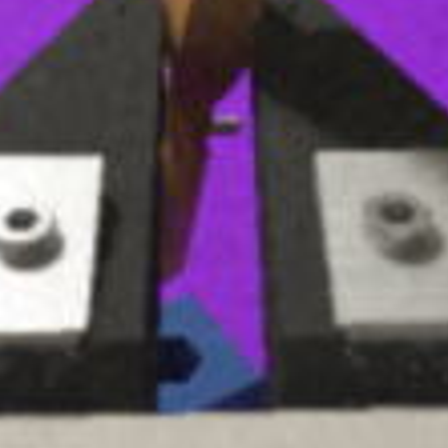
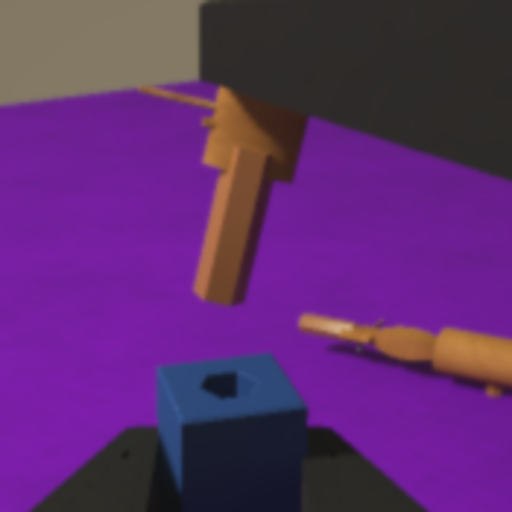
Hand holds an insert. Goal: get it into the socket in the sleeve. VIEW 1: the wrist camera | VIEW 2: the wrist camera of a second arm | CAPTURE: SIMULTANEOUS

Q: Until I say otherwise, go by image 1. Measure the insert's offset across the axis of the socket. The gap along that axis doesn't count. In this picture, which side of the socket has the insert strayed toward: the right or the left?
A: It has strayed toward the left.
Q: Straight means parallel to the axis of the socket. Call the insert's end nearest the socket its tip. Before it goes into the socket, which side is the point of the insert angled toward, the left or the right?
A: It's angled toward the left.
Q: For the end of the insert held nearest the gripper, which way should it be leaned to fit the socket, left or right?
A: left
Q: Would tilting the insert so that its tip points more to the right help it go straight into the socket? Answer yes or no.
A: yes
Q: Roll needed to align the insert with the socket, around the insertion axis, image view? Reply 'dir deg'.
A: ccw 19
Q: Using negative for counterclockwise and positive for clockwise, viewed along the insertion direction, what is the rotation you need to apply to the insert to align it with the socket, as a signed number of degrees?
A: -19°
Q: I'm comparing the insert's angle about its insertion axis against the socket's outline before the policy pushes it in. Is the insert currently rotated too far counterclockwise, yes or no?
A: No.
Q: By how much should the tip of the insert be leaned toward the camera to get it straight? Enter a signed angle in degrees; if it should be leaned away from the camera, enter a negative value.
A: 11°
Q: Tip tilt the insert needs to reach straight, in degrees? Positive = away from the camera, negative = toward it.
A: -11°
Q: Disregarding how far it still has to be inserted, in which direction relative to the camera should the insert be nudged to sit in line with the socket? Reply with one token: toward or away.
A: toward
